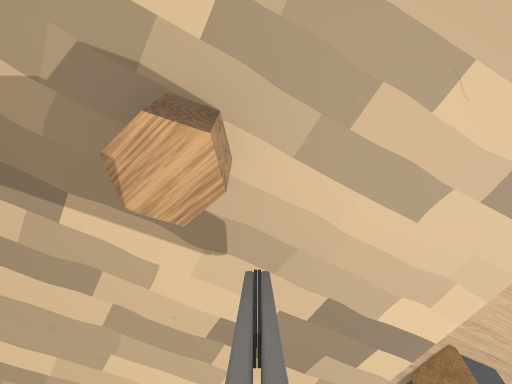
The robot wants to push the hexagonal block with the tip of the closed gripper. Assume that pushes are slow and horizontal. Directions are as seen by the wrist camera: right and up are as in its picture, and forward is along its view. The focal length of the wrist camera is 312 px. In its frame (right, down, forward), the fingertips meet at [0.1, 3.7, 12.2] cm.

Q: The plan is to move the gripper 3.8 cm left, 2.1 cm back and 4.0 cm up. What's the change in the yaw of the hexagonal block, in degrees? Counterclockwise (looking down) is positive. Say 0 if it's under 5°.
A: -49
